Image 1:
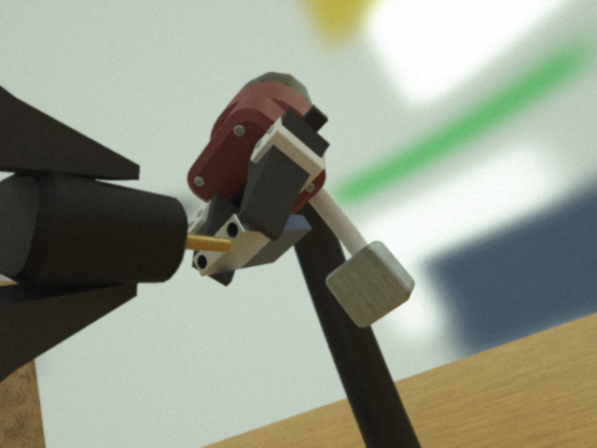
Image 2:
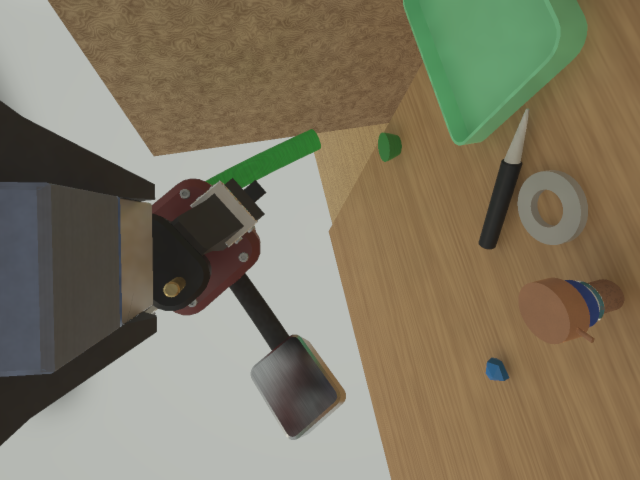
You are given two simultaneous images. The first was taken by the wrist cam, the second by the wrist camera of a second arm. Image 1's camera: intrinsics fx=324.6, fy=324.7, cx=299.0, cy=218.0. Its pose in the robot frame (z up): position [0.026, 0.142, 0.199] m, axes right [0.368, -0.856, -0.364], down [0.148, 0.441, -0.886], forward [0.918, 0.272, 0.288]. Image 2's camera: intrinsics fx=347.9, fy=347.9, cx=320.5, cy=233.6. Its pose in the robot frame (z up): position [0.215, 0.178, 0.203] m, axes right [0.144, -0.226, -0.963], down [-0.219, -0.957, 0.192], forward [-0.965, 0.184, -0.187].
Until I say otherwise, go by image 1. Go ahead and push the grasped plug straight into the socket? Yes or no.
No. Swing the grasped plug's back end 8° toward the bottom of the picture, pivoting on its tip. Twist it 41° anticlockwise, as seen from its back end. Move the grasped plug 2 mm toward the bottom of the picture and 3 mm away from the viewer. Then slide it straight in.
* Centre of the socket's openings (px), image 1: (216, 246)
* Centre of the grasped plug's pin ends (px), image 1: (207, 242)
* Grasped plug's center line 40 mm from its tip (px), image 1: (63, 228)
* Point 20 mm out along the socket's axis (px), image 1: (165, 251)
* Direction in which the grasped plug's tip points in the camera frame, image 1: [0.57, 0.14, 0.81]
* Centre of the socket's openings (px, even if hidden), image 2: (136, 254)
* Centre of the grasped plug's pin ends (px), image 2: (147, 265)
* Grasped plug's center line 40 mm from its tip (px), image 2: (167, 260)
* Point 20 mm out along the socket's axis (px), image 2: (160, 249)
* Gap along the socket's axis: 7 mm
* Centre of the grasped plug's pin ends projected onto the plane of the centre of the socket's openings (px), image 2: (138, 268)
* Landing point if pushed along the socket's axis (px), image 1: (222, 241)
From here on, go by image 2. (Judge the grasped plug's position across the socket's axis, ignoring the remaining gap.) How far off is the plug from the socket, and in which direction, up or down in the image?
3 mm down
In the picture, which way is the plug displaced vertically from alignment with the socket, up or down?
Down
